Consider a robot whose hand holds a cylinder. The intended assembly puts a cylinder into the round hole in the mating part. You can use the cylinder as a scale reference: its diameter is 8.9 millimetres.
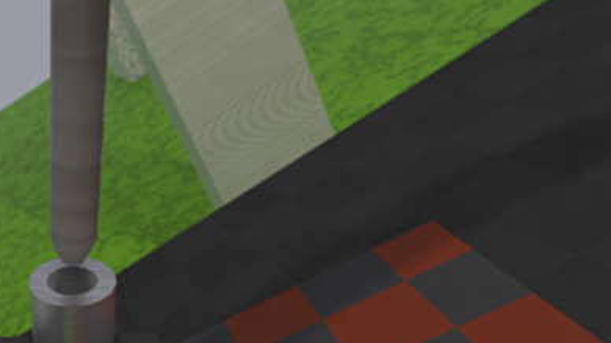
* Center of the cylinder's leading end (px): [72, 259]
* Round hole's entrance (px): [72, 280]
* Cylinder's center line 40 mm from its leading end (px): [79, 42]
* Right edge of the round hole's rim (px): [97, 279]
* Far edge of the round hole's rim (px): [71, 266]
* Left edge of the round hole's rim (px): [46, 281]
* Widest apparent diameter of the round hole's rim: 51 px
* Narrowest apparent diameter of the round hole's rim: 29 px
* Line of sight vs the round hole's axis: 55 degrees
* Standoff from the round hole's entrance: 5.0 mm
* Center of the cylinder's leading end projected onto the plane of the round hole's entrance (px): [72, 281]
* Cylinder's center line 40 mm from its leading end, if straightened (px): [67, 41]
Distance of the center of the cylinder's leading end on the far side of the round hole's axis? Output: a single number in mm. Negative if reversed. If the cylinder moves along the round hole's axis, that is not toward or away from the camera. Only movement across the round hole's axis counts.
-0.3
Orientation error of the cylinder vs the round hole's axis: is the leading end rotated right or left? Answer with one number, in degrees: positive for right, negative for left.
-3
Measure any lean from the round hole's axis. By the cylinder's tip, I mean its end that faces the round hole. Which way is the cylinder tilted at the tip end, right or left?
Left
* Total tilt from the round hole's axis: 3 degrees
